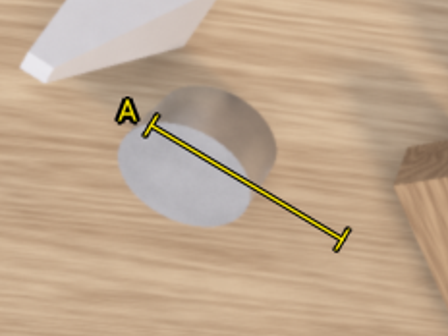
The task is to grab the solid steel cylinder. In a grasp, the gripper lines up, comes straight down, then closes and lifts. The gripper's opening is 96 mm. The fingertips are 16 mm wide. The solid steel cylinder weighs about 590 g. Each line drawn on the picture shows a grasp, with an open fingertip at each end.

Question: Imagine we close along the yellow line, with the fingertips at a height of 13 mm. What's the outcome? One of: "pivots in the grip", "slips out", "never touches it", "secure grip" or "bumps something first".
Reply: bumps something first
